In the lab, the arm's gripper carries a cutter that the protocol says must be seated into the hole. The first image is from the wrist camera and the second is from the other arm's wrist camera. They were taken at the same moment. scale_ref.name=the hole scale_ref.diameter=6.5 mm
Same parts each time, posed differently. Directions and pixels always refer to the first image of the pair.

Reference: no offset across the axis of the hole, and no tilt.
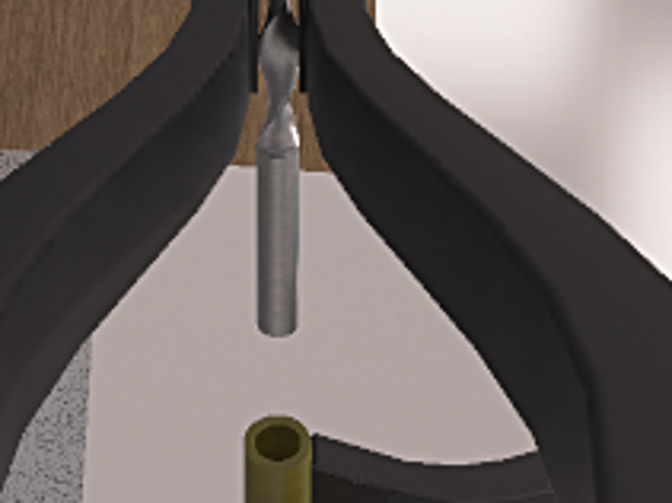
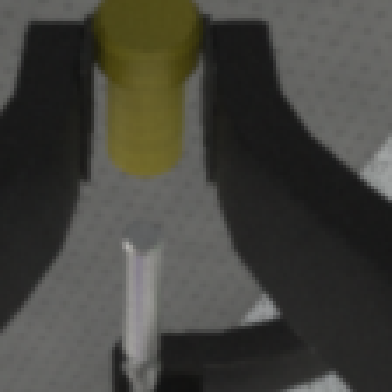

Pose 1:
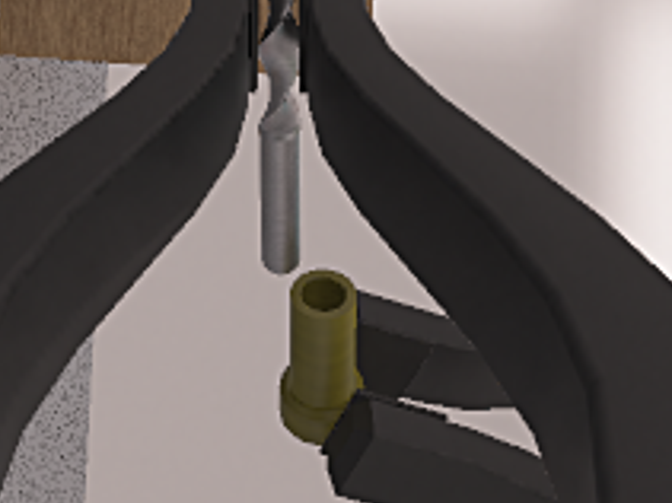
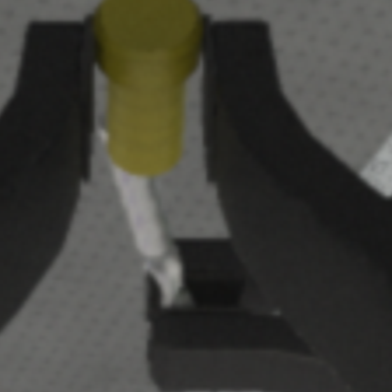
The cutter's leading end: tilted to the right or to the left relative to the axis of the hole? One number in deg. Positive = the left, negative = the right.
0
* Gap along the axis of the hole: 2.8 mm

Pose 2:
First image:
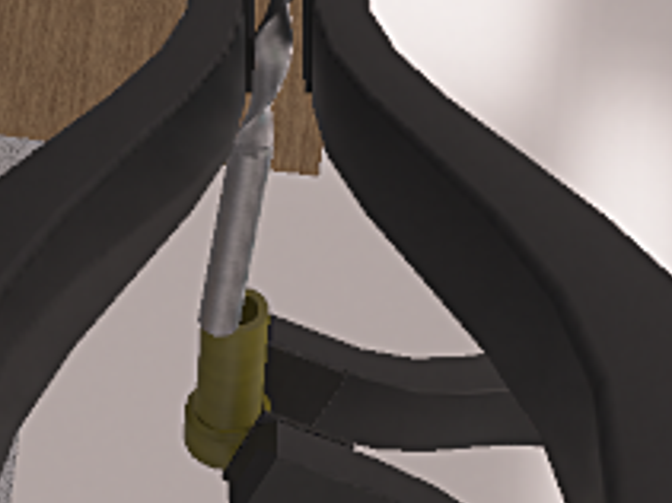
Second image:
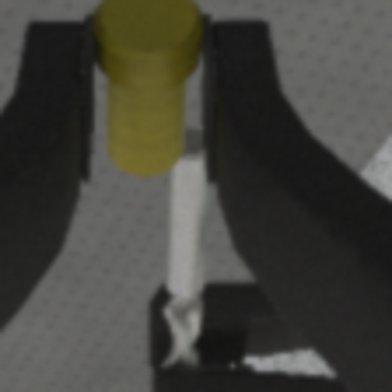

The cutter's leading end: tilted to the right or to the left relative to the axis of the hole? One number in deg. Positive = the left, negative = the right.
6
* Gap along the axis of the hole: 2.4 mm

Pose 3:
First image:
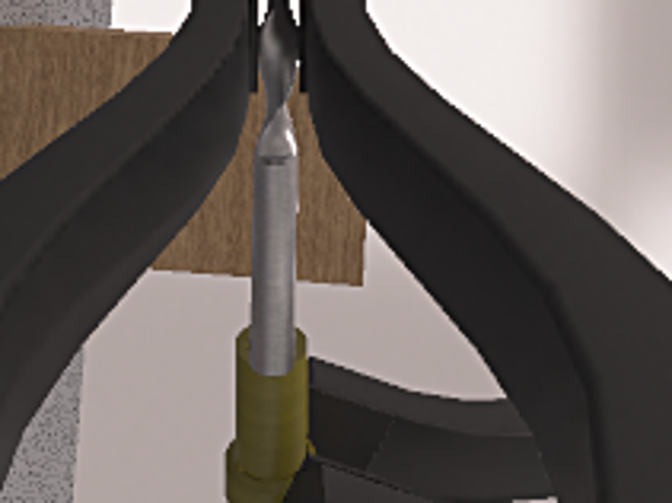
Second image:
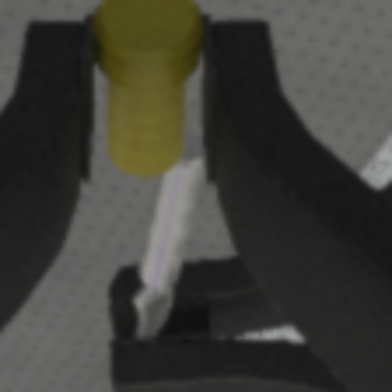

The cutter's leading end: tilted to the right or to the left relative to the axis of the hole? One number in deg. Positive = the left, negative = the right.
0
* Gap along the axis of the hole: 0.4 mm
